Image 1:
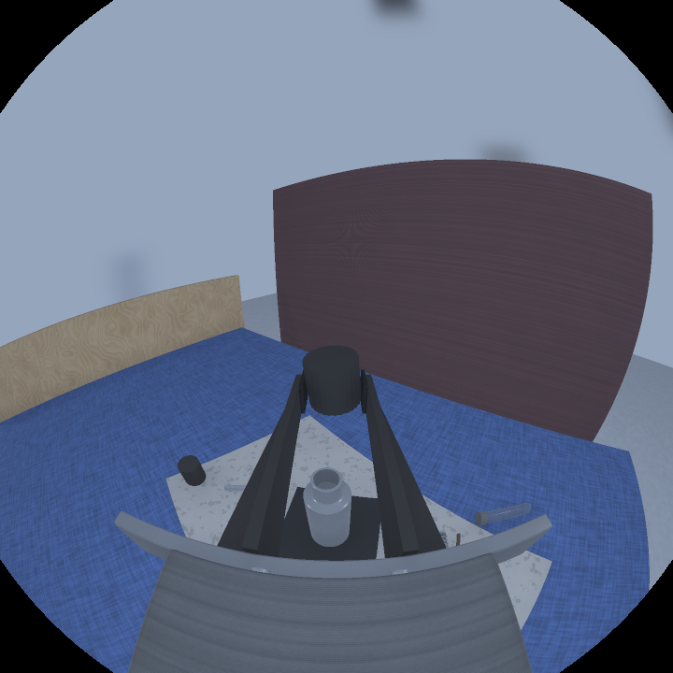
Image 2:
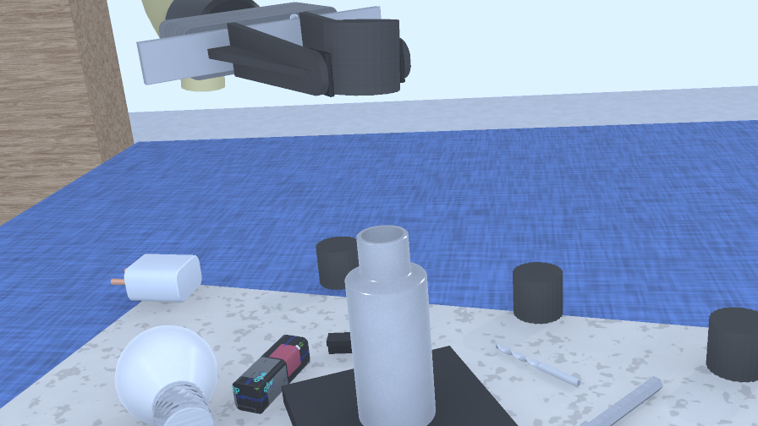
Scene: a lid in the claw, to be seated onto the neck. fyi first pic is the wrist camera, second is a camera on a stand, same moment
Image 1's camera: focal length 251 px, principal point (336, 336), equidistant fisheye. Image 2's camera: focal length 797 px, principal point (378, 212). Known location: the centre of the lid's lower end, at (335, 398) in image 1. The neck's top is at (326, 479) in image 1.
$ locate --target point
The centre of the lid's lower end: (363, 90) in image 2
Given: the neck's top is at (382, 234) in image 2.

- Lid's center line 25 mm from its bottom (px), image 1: (331, 363)
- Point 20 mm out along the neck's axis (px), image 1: (325, 462)
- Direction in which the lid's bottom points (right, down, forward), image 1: [0.10, 0.92, 0.39]
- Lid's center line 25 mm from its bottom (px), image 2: (361, 29)
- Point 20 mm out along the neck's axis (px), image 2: (378, 193)
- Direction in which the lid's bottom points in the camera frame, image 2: [0.02, 0.96, 0.28]
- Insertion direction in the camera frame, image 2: [0.08, 0.94, 0.34]
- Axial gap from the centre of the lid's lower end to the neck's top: 70.0 mm
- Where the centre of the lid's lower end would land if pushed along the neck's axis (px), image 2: (376, 243)
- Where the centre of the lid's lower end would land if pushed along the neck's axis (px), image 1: (336, 470)

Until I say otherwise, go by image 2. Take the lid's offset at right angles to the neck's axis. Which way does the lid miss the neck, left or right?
left

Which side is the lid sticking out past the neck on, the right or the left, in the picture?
left

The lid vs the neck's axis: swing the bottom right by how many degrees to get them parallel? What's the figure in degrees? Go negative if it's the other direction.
+4

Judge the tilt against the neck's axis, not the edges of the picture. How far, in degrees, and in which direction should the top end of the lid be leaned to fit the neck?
4° to the left

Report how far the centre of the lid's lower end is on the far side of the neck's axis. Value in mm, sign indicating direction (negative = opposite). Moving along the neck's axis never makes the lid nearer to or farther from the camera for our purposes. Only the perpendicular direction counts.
-11.0

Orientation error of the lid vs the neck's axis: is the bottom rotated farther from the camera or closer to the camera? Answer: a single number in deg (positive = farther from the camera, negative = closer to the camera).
-4
